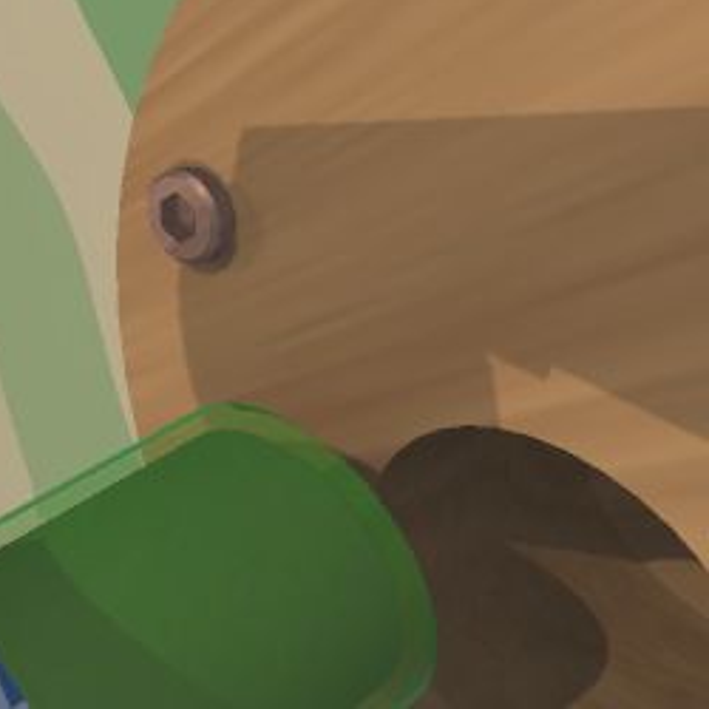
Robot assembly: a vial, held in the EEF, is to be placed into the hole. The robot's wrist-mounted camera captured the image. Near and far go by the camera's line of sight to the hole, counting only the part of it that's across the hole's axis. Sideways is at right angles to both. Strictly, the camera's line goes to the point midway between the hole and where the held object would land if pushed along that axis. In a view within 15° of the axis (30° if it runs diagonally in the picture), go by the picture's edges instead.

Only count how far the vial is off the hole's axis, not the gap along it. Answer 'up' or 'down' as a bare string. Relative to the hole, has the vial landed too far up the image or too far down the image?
up

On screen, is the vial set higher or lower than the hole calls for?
higher

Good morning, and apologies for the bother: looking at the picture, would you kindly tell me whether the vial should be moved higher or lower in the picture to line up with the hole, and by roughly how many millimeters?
Lower, by 8.3 mm

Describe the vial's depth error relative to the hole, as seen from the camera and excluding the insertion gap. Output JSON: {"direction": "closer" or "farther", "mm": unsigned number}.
{"direction": "farther", "mm": 8.9}

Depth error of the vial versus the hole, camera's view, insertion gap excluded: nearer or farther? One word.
farther

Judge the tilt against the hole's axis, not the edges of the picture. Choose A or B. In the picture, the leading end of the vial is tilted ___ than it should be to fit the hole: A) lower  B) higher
B
